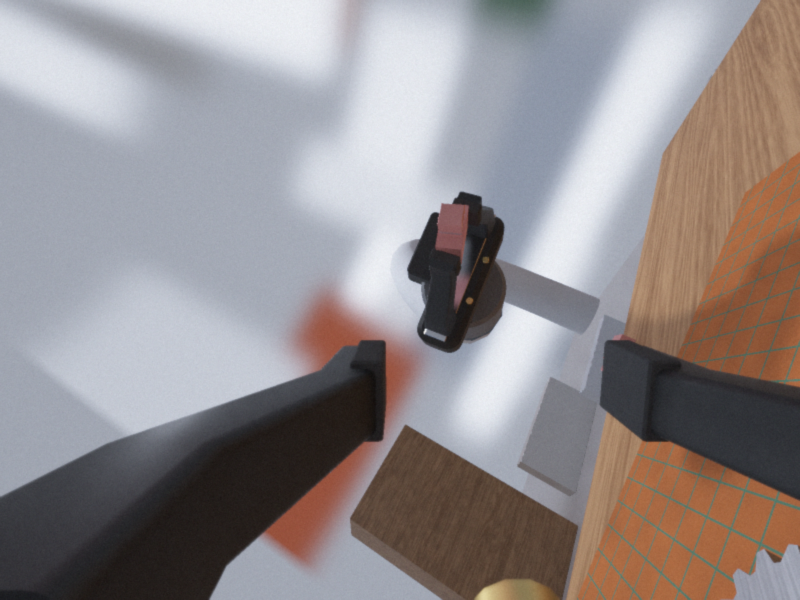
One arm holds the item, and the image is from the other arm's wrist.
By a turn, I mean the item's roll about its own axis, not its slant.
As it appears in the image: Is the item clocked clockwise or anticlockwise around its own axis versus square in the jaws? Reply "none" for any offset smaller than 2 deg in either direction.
anticlockwise

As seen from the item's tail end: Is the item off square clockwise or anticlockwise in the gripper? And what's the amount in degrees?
12.6 deg clockwise

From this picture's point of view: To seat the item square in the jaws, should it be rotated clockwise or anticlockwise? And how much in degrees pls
12.6 deg clockwise

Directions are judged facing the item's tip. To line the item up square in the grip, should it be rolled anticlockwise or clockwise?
clockwise
